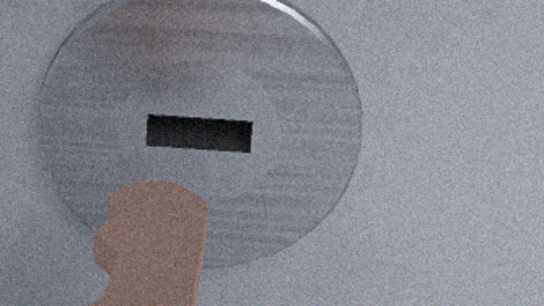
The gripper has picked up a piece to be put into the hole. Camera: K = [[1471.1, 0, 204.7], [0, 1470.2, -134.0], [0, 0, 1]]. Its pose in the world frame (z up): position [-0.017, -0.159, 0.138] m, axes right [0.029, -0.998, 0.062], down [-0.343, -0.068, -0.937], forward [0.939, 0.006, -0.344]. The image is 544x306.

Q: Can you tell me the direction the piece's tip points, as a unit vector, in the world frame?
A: [1.00, -0.05, -0.06]
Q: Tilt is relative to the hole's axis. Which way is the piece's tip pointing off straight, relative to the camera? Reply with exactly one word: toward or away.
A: away
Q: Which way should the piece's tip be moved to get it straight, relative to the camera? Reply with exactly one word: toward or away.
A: toward
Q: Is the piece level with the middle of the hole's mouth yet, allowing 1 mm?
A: No
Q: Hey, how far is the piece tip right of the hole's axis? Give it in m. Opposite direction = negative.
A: -0.003
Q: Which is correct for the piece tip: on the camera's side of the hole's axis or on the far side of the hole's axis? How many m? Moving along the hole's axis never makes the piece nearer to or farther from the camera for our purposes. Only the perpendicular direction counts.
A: 0.000 m
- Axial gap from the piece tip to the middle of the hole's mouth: 0.011 m
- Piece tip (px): (157,194)
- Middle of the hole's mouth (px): (199,133)
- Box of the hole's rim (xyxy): [145, 113, 253, 152]
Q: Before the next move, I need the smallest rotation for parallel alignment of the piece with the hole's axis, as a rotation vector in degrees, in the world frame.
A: [0, -4, 3]
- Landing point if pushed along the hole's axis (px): (164,127)
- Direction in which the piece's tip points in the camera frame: [0.08, -0.28, 0.96]
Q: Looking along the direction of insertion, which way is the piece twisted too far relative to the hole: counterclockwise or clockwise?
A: counterclockwise
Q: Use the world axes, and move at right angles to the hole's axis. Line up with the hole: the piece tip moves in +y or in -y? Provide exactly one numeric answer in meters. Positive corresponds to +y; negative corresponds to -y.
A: -0.003
